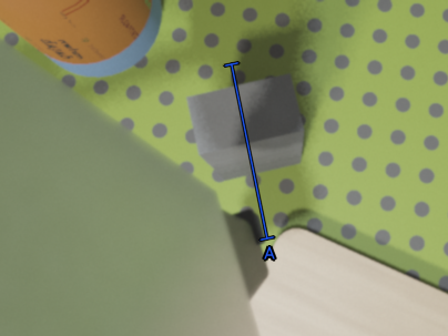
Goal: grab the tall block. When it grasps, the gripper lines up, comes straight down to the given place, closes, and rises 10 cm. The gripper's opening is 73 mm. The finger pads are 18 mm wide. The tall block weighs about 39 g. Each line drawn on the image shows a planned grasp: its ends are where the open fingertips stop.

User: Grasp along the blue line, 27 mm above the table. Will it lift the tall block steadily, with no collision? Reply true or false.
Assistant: true
